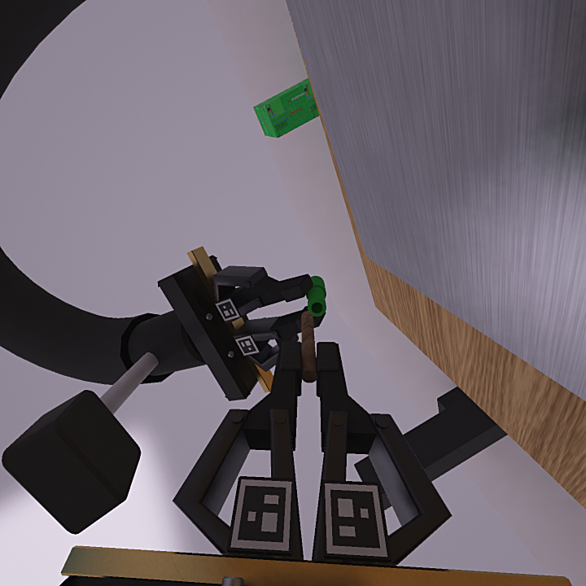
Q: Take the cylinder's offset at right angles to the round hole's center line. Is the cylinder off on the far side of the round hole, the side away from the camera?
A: Yes

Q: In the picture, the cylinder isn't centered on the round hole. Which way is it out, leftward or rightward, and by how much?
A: Leftward, 6.1 mm

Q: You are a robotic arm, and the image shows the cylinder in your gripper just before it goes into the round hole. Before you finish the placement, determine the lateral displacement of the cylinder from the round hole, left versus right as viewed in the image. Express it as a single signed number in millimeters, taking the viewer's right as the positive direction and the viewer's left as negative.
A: -6.1 mm

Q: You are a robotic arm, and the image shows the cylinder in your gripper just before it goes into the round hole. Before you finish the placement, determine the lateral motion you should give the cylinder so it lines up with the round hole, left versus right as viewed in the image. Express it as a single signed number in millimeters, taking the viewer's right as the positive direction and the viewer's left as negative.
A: +6.1 mm

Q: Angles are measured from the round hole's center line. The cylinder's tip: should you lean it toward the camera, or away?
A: away

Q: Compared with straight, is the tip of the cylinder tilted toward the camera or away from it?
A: The tip is tilted 6° toward the camera.

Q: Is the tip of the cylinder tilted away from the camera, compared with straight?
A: No
